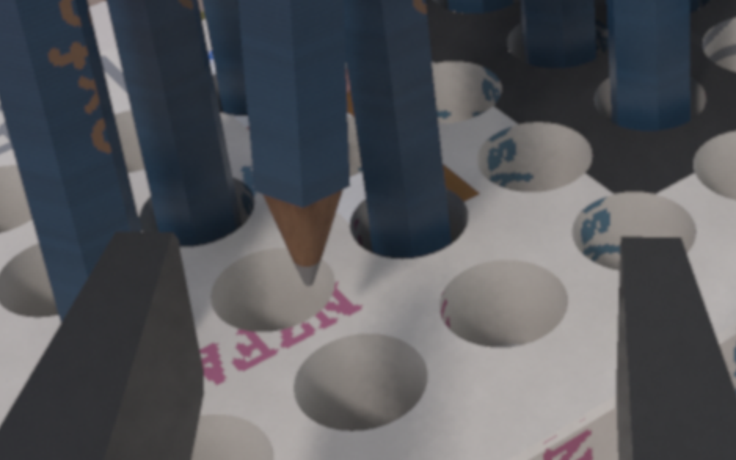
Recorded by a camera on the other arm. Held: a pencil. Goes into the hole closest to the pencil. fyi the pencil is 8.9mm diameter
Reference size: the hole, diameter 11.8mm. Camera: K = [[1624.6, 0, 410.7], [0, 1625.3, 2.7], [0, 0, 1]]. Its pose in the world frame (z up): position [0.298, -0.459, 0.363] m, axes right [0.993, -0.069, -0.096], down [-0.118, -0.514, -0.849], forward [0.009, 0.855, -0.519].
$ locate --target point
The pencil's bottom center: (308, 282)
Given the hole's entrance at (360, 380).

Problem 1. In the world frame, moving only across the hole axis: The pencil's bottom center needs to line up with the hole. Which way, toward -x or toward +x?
+x
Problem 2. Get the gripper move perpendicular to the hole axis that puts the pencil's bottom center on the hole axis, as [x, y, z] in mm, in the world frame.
[3.4, -3.5, 0.0]
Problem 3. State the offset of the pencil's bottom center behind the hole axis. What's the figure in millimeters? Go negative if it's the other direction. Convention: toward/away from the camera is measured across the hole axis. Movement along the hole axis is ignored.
4
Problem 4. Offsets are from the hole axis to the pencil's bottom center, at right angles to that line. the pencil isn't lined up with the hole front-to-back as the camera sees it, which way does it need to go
forward, toward the camera
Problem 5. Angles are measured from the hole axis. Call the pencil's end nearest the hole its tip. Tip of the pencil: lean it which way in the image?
Right
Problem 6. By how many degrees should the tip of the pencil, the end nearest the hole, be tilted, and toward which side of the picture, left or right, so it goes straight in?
4.4° to the right
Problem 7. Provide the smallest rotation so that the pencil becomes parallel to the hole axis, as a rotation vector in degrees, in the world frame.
[-5, -5, 0]
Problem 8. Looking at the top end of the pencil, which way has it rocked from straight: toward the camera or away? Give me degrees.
Toward the camera, 5.5°
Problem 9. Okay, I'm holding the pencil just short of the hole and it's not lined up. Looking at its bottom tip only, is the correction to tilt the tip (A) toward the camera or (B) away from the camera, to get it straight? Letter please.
A
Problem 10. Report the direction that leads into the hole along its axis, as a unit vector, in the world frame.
[0.00, 0.00, -1.00]
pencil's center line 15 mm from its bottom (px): (300, 151)
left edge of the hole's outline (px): (293, 392)
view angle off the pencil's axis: 44.2 deg
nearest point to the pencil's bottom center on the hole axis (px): (349, 305)
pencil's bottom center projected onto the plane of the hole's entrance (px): (321, 357)
